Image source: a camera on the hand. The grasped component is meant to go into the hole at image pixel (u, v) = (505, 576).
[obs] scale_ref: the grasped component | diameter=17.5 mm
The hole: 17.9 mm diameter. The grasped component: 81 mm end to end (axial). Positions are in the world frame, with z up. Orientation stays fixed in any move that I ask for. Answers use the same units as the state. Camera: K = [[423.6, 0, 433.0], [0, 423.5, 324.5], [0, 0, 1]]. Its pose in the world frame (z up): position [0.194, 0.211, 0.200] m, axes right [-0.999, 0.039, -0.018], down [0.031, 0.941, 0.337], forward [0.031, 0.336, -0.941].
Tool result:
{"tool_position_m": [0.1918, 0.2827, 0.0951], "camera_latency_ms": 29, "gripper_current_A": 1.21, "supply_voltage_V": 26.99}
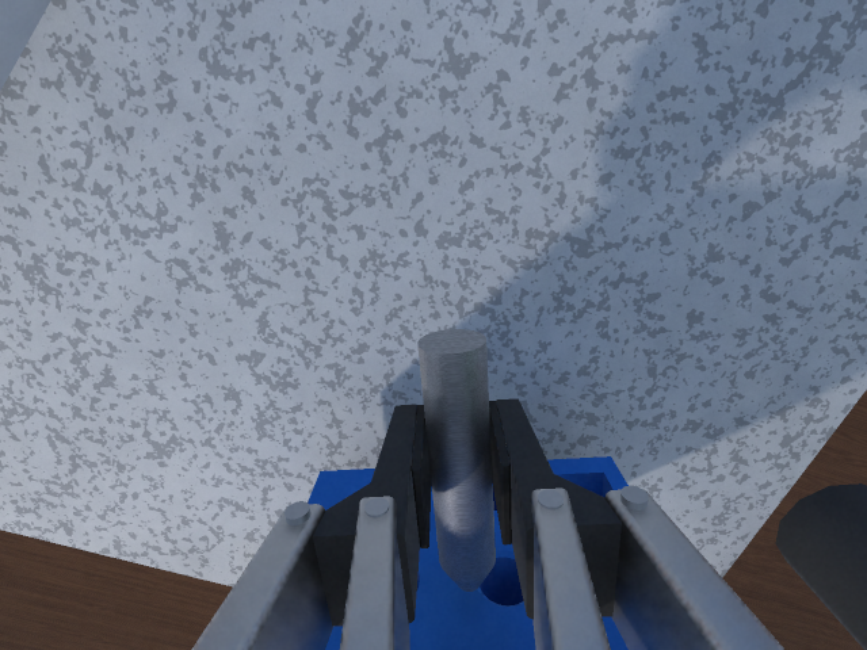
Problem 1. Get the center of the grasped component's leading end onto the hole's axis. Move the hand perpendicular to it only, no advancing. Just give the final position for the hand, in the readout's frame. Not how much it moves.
[0.1798, 0.2823, 0.0892]
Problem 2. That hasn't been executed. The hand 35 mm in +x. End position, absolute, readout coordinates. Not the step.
[0.2268, 0.2827, 0.0951]
